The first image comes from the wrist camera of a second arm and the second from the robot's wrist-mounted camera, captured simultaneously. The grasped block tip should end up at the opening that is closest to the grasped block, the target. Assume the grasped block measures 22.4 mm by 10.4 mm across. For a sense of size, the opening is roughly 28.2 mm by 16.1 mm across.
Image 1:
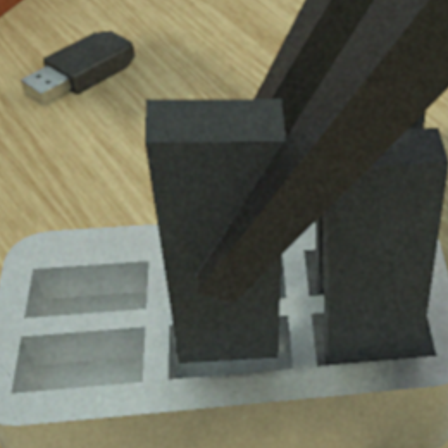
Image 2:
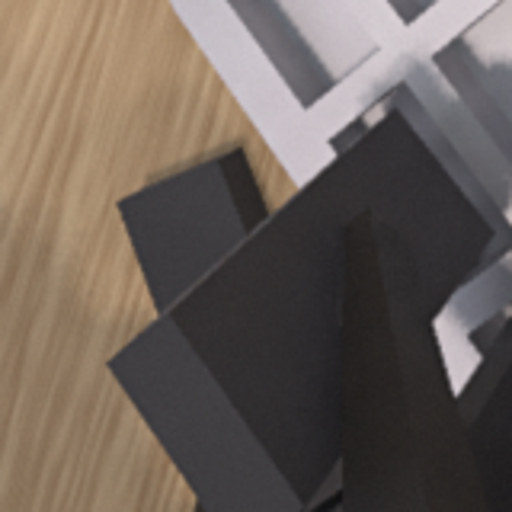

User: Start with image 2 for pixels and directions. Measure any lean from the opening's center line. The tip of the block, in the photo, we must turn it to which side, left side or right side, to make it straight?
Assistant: left
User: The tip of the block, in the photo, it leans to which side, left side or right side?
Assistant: right
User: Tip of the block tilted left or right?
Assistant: Right
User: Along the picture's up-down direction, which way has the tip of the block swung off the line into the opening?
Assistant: Upward
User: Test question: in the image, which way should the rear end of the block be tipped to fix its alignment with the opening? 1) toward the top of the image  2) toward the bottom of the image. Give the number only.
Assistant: 1
